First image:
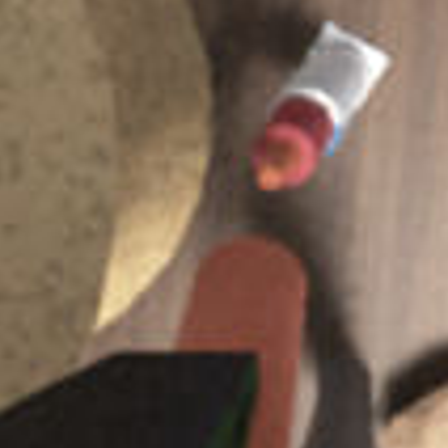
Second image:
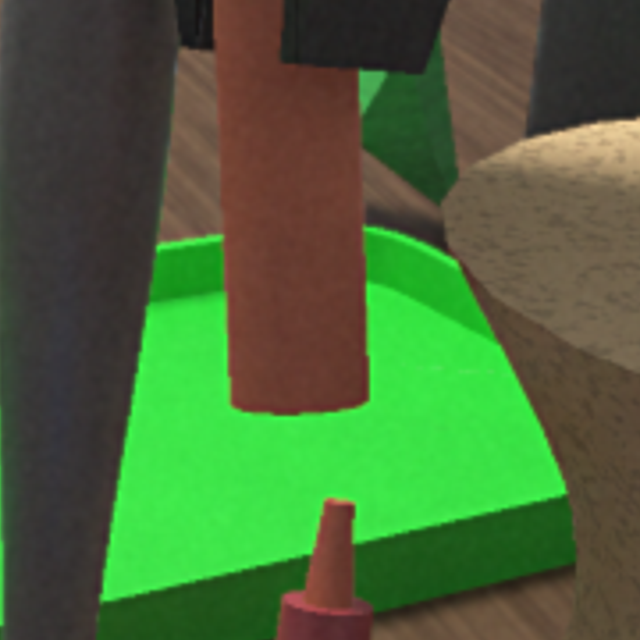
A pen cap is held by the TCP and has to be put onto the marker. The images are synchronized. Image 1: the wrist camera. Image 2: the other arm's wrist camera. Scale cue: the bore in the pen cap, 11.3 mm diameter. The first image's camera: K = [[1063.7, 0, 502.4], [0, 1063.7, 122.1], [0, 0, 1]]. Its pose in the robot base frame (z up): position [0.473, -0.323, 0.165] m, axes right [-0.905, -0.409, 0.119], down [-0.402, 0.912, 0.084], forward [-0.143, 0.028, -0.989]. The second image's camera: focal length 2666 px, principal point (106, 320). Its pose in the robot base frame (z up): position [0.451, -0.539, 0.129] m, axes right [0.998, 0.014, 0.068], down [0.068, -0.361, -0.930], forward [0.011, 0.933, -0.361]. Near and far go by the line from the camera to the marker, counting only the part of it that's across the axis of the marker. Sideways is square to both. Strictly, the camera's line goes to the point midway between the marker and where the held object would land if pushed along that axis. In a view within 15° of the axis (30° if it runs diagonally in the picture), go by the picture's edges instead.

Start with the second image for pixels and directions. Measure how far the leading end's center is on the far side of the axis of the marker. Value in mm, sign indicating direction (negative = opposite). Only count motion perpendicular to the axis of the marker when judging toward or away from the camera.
11
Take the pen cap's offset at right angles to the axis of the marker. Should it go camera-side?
Yes.
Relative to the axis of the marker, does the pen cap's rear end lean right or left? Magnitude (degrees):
8° left
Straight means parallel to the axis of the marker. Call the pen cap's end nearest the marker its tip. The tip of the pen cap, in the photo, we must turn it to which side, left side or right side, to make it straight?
left
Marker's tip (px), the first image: (268, 178)
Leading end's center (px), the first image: (250, 285)
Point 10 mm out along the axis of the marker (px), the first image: (251, 204)
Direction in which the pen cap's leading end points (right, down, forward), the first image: [-0.12, -0.34, 0.93]
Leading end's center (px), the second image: (299, 403)
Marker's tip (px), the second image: (339, 501)
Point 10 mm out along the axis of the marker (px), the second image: (350, 402)
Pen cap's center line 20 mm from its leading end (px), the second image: (292, 210)
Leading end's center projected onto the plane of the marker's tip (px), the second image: (292, 474)
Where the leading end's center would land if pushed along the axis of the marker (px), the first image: (263, 262)
